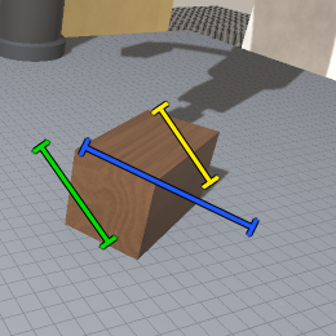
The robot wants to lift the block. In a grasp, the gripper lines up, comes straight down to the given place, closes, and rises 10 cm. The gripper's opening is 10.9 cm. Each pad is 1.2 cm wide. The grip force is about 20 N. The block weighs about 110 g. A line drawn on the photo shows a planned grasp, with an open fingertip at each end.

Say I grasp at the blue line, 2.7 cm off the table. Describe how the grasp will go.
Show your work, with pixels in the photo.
Open fingertips: (84, 147) and (252, 227)
Way in: clear.
The fingers overlap it by 2.1 cm from their tips.
Width at the pads: 4.8 cm
Once gripped, the pads press on it about 5° from head-on.
Weight: about 110 g
Center of mass: (142, 177), 0.4 cm horizontally from the middle of where it's gripped
The pads can hold that.
Answer: It's held firmly, and lifts cleanly.
